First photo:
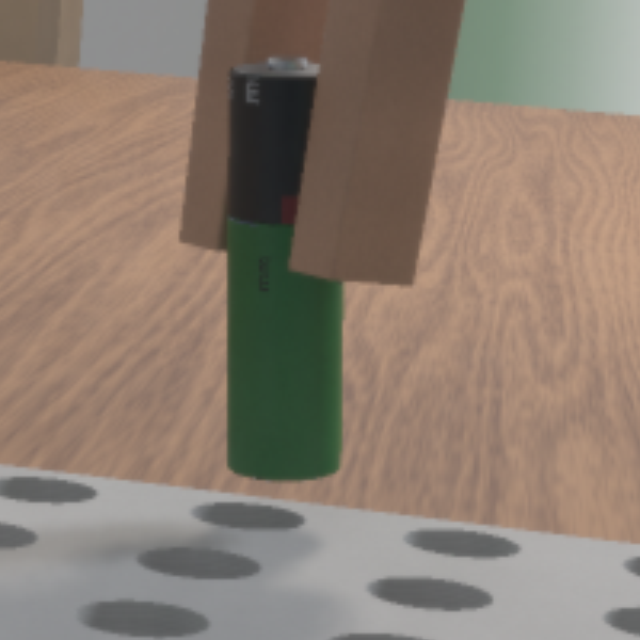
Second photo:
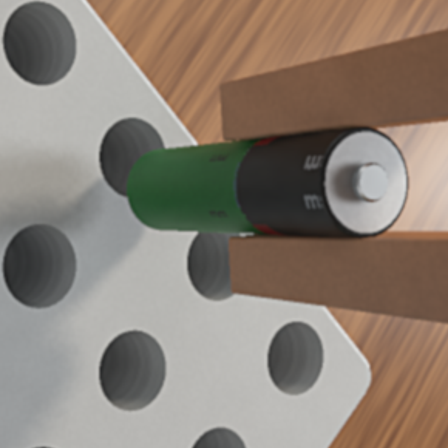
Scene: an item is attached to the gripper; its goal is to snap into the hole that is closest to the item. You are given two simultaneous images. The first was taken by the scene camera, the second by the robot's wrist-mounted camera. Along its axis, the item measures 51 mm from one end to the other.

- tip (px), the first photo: (283, 468)
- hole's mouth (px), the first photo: (247, 516)
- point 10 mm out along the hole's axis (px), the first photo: (254, 438)
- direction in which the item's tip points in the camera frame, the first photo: [0.00, 0.99, 0.17]
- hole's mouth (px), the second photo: (133, 157)
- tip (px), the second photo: (161, 189)
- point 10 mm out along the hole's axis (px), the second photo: (166, 154)
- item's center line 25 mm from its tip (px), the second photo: (248, 186)
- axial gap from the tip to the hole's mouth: 7 mm
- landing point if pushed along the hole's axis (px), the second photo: (136, 190)
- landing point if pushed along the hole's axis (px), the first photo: (279, 526)
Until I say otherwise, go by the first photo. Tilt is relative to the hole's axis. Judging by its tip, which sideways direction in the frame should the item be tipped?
Left
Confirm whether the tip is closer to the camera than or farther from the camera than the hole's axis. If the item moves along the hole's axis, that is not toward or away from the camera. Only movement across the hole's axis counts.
closer
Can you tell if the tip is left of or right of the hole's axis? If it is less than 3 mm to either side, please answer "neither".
right
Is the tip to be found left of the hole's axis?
no
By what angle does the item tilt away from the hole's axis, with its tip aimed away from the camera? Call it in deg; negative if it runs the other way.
3
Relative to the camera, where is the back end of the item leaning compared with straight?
Toward the camera
